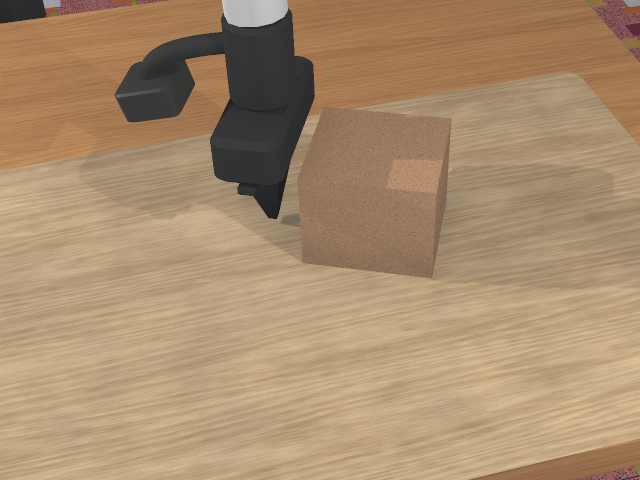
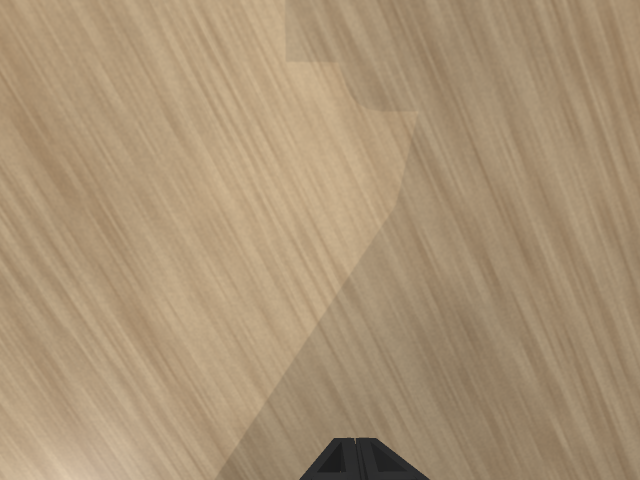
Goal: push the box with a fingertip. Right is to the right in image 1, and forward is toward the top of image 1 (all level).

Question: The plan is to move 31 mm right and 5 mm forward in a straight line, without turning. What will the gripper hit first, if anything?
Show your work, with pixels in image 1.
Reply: Path of the gripper's tip: (273, 215) to (316, 209)
Height above the table: 5 mm to 5 mm
After 13 mm, the body of the gripper hits the box at (307, 154).
Answer: The box
